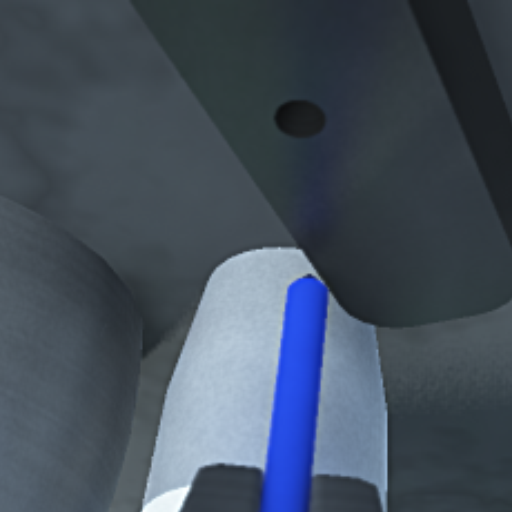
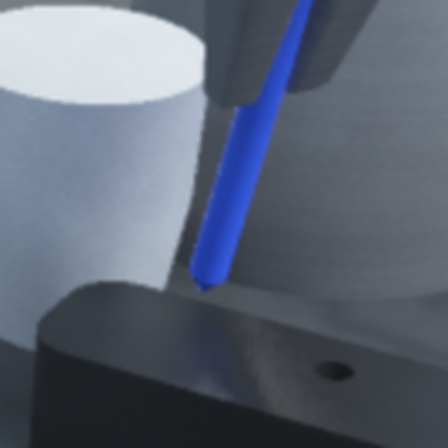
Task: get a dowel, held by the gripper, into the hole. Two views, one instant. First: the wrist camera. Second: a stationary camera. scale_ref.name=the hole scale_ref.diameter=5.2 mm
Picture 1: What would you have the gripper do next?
Tilt the dowel's rear end 13 degrees away from the camera, pivoting on its tip. Shift the dowel 2.9 mm left and 24.1 mm towards the camera. Then guide it straight in.
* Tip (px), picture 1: [309, 277]
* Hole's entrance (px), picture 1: [300, 119]
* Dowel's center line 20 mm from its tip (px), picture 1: [296, 398]
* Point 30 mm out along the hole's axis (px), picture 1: [271, 376]
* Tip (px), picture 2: [202, 289]
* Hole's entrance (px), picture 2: [333, 371]
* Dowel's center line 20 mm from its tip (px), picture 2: [239, 167]
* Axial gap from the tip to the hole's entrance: 1.4 mm
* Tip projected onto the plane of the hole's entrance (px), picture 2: [201, 299]
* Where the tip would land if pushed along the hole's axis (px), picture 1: [310, 267]
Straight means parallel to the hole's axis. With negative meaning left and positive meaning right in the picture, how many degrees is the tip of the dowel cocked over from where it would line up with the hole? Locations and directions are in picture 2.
-9°
